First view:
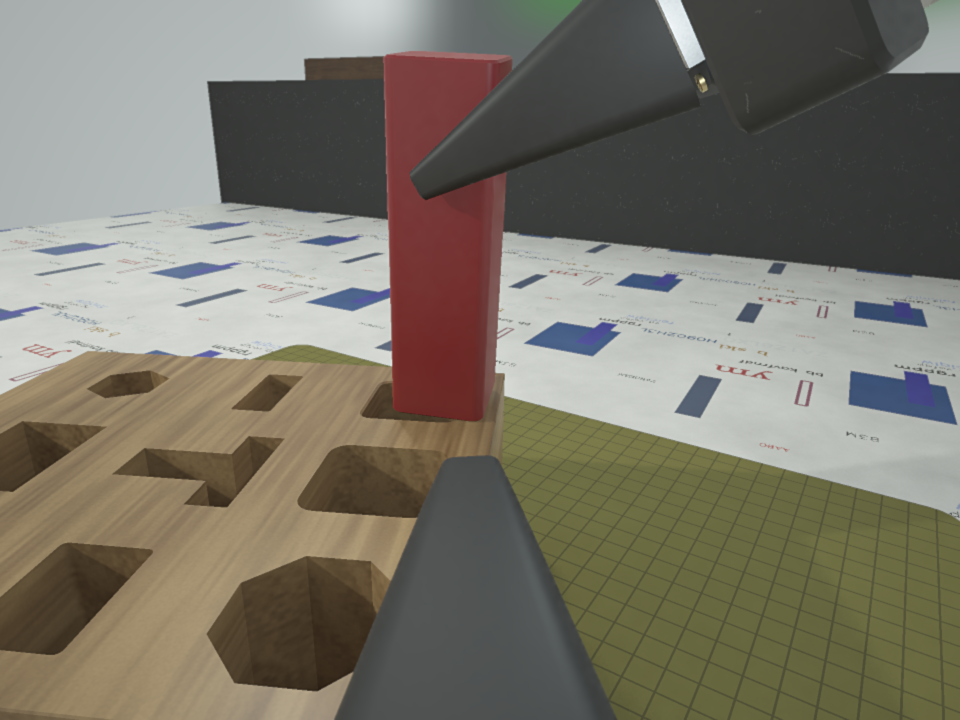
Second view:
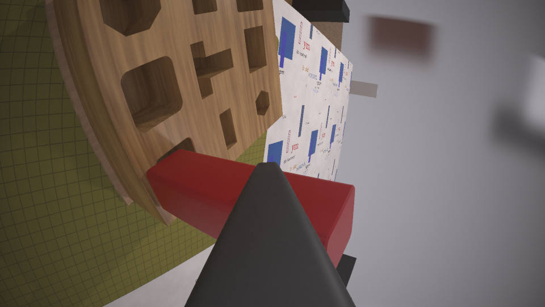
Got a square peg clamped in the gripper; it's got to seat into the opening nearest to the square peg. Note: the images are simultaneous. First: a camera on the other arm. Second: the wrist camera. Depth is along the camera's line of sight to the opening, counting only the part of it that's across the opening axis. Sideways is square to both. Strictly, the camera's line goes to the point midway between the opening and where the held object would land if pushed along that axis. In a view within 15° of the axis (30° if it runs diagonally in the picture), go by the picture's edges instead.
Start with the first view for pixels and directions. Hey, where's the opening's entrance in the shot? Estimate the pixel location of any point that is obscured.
[415, 400]
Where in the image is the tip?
[445, 395]
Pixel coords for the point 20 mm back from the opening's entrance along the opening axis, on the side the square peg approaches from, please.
[414, 351]
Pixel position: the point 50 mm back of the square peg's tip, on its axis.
[447, 270]
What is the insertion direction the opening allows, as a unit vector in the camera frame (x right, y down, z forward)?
[-0.02, 0.94, 0.35]
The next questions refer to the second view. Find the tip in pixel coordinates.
[172, 179]
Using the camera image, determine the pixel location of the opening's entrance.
[181, 168]
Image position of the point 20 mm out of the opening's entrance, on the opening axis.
[199, 175]
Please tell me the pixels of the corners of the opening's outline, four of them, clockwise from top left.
[154, 162], [190, 135], [202, 172], [173, 199]
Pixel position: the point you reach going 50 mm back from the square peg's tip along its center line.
[220, 198]
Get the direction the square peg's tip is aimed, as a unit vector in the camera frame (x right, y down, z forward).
[-0.83, -0.14, 0.53]
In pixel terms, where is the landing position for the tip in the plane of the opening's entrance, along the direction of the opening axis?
[170, 178]
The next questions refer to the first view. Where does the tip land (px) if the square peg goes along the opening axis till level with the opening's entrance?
[445, 401]
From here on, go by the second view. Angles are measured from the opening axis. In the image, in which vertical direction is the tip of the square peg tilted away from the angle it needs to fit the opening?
Down
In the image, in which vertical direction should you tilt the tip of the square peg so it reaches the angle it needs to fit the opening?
Up
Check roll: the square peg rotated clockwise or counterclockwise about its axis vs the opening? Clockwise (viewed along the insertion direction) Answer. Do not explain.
clockwise
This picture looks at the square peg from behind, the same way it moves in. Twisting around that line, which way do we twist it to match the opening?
Counterclockwise.
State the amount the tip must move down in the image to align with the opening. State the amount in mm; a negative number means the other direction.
-10.1
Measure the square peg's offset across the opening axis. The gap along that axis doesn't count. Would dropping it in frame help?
No
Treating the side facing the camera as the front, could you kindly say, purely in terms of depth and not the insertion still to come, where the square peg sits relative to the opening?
In front of it
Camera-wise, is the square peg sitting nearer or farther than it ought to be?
nearer
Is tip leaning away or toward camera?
away
